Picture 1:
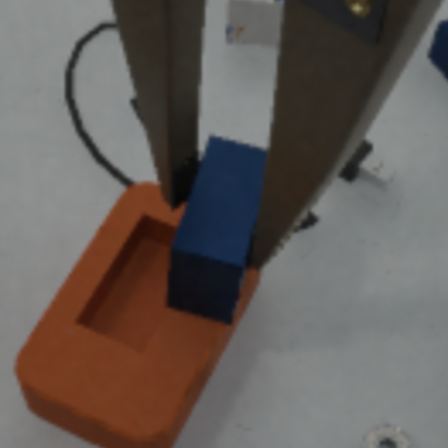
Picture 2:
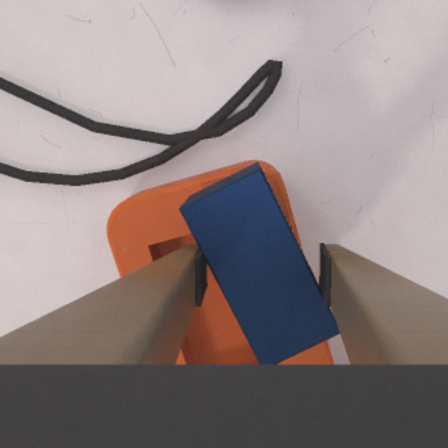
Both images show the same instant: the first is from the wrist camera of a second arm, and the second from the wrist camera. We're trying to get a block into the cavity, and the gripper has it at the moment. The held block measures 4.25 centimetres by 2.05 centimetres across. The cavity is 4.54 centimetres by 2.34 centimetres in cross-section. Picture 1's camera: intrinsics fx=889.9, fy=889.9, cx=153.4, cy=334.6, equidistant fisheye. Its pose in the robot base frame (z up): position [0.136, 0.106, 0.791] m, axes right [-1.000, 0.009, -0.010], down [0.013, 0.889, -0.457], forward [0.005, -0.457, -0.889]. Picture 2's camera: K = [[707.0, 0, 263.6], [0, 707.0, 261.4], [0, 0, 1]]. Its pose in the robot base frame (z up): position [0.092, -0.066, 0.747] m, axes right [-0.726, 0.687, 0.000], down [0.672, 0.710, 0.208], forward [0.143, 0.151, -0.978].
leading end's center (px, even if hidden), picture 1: [216, 259]
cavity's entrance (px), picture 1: [142, 280]
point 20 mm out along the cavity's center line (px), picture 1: [141, 245]
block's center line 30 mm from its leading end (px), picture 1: [225, 203]
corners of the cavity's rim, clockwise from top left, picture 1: [143, 213], [207, 240], [142, 353], [74, 322]
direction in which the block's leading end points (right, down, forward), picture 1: [-0.03, 0.46, 0.89]
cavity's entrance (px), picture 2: [211, 310]
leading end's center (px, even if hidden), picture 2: [259, 248]
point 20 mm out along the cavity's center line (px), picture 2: [205, 331]
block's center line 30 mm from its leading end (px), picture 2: [261, 269]
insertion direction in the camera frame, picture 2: [0.00, -0.21, 0.98]
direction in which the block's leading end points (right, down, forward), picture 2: [-0.03, -0.18, 0.98]
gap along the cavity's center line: 4.8 mm
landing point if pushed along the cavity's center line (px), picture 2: [259, 245]
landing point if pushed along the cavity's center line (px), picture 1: [215, 267]
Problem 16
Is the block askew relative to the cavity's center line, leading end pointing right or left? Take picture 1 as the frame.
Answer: left
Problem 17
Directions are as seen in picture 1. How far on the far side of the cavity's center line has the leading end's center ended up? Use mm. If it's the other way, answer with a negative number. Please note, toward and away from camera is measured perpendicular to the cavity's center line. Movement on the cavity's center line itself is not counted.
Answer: 5.3
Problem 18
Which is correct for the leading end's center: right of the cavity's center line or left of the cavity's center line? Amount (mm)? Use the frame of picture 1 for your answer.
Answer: right, 22.7 mm
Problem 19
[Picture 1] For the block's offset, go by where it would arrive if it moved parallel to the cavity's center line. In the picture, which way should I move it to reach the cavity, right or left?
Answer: left
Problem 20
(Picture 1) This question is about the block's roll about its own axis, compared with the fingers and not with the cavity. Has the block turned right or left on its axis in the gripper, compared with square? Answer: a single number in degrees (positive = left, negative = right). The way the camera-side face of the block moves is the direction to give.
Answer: -26
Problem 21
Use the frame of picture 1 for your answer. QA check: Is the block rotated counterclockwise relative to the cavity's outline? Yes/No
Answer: Yes
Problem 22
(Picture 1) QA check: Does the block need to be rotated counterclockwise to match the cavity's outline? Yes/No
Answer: No
